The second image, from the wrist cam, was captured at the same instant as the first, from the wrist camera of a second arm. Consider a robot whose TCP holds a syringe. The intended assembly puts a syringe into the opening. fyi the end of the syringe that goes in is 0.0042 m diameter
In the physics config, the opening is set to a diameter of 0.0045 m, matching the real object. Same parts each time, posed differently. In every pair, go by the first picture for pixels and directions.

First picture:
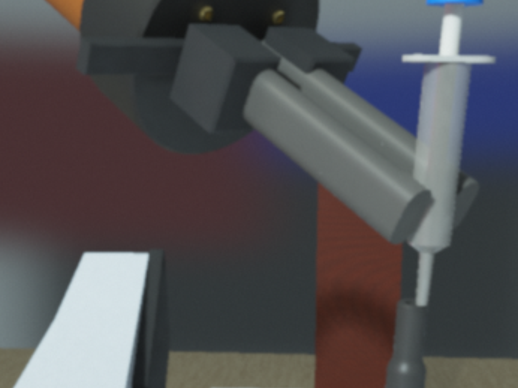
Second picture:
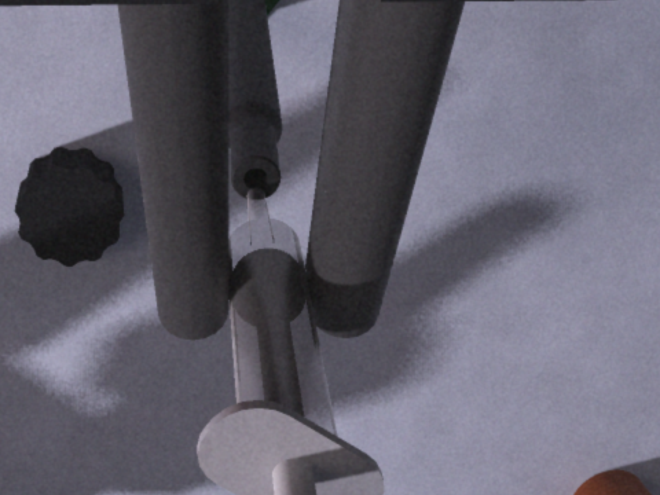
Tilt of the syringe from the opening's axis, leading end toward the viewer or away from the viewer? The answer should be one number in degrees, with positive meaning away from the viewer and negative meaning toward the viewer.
-1
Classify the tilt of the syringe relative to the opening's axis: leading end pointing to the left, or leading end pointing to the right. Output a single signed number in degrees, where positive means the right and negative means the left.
-1
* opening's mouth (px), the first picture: (412, 302)
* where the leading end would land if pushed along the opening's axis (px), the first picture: (421, 305)

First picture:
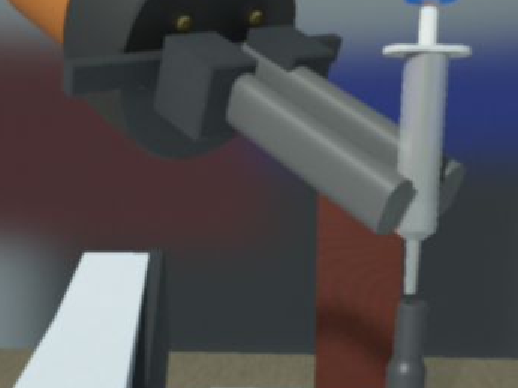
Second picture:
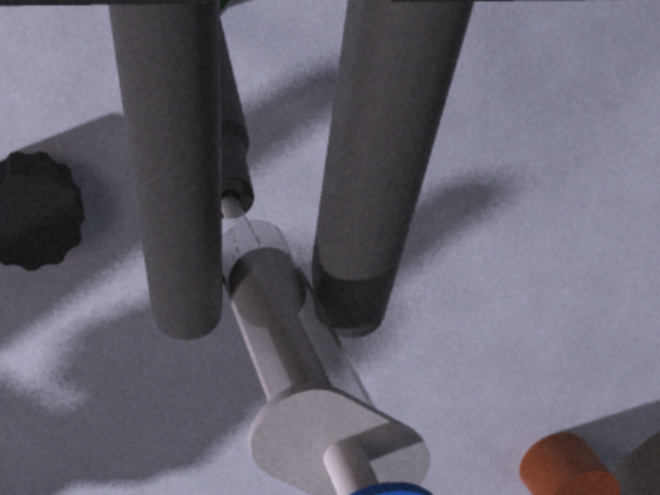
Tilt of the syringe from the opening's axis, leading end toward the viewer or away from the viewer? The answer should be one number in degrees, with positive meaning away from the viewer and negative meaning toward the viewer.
-8
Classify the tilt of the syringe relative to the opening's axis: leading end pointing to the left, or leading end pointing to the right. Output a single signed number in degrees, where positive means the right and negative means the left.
+1
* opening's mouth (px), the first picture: (412, 302)
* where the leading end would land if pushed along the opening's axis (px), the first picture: (409, 302)

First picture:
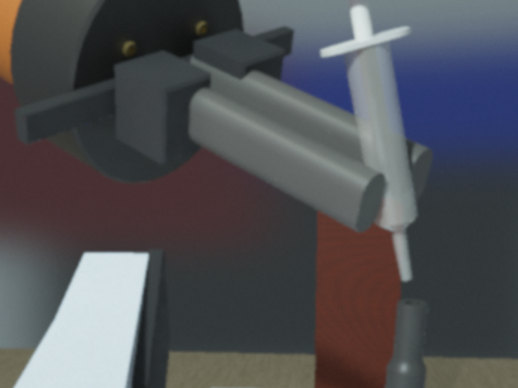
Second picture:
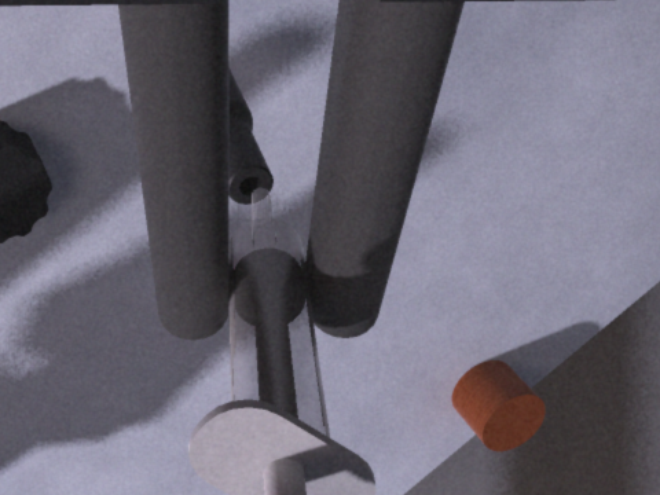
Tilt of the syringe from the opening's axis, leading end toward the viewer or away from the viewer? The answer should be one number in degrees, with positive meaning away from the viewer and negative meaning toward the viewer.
+6
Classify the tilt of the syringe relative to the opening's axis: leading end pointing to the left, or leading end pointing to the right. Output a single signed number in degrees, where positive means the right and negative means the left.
+14
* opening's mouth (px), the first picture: (412, 302)
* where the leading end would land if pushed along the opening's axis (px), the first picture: (404, 300)

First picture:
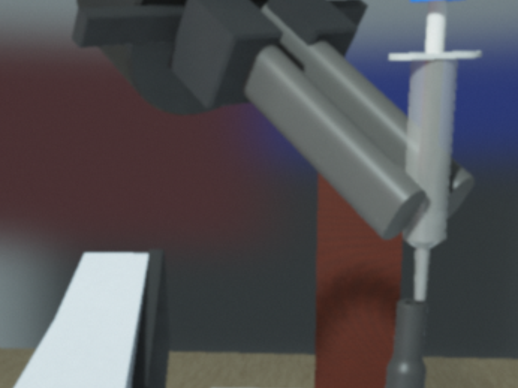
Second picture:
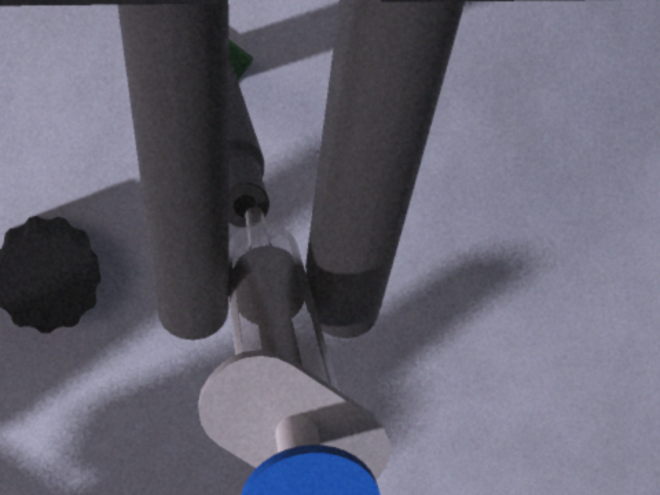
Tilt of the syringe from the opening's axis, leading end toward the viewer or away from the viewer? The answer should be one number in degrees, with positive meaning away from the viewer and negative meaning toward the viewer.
+1
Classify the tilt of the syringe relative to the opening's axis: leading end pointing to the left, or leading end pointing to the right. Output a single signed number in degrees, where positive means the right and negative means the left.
+2
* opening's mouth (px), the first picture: (412, 302)
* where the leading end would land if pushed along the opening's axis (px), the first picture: (419, 302)

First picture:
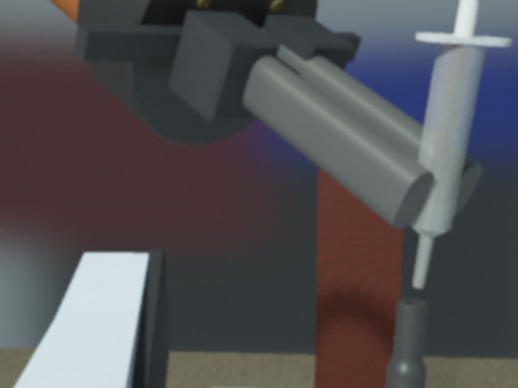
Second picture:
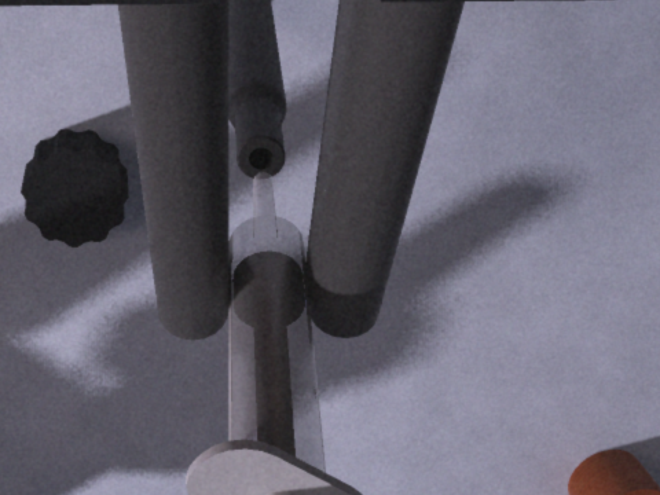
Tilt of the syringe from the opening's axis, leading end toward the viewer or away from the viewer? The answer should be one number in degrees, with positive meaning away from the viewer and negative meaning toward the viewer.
+4
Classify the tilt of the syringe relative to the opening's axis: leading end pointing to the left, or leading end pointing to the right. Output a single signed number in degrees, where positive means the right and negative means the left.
-5
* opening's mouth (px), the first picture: (412, 302)
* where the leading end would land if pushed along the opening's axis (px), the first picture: (416, 303)

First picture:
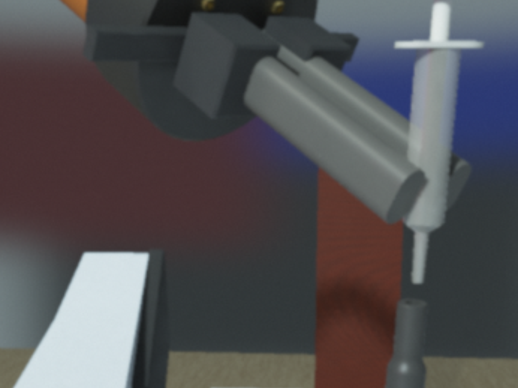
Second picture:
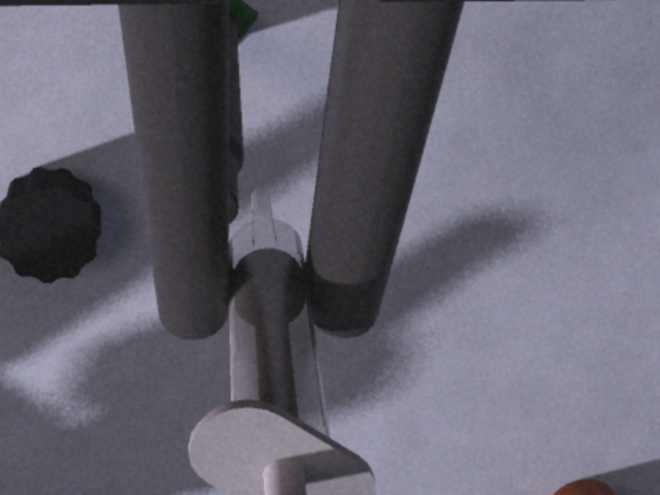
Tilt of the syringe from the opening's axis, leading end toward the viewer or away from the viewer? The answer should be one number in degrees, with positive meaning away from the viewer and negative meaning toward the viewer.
0
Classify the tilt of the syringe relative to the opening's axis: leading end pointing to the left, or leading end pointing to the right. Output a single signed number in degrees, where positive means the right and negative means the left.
0
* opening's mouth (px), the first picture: (412, 302)
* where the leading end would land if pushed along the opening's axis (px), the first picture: (416, 294)
